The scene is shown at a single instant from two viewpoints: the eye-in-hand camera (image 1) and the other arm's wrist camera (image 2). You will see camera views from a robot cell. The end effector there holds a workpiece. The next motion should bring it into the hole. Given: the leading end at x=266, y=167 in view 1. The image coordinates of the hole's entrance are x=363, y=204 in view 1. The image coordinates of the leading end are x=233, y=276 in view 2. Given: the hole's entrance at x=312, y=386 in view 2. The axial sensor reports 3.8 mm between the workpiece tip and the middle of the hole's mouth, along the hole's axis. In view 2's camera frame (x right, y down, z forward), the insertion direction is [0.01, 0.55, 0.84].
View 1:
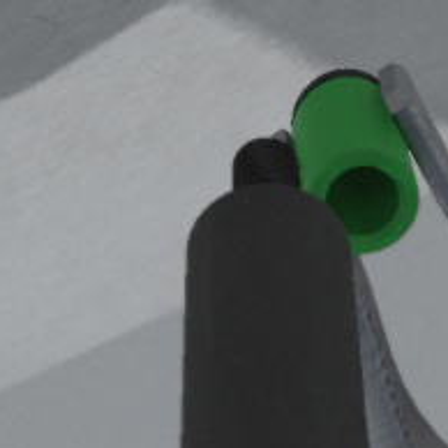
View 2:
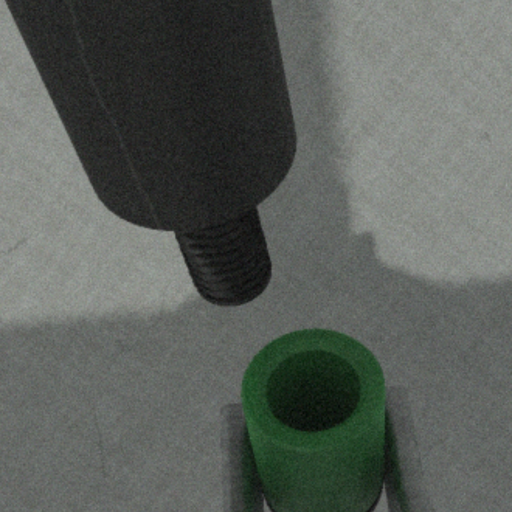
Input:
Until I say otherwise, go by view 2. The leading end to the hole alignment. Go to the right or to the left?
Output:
Right
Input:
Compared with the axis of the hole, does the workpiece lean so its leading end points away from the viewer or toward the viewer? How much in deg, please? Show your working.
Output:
Leading end at x=233, y=276
30 mm back along its center line: x=173, y=89
If it were straight, that would be at x=194, y=85
The difference has a component of 0.9 px toward the viewer
At about 6.96 px/mm, that's 0.9 / 6.96 = 0.1 mm
Its rear end leans asin(0.1 / 30) = 0° that way
Answer: 0 degrees
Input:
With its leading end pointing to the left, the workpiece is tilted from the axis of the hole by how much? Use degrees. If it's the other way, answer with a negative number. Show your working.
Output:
Leading end at x=233, y=276
30 mm back along its center line: x=173, y=89
If it were straight, that would be at x=194, y=85
The difference has a component of 21.4 px to the left
At about 10.43 px/mm, that's 21.4 / 10.43 = 2.1 mm
Its rear end leans asin(2.1 / 30) = 4° that way, so its leading end points to the right
Answer: -4
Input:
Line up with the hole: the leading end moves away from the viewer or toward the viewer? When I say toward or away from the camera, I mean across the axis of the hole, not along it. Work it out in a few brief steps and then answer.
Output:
View 2: leading end at x=233, y=276, hole at x=312, y=386
View 1: leading end at x=266, y=167, hole at x=363, y=204
Let g be the gap along the axis, d the offset away from view 2's camera, and s the offset to the right in view 2
s ≈ -7.3 mm
In view 2 it looks 14.6 mm out along the axis: 0.52 g + 0.85 d + 0.05 s = 14.6
In view 1 it looks -8.1 mm out along the axis: 0.51 g - 0.8 d - 0.31 s = -8.1
Solving: g = 3.7 mm, d = 15.3 mm
Answer: Toward
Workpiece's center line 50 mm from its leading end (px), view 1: x=273, y=395
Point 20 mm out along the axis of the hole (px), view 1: x=379, y=279
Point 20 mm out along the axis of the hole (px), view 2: x=301, y=283
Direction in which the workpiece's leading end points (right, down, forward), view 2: [0.08, 0.53, 0.84]
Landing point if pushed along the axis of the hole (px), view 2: x=237, y=294
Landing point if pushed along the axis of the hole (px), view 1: x=264, y=154
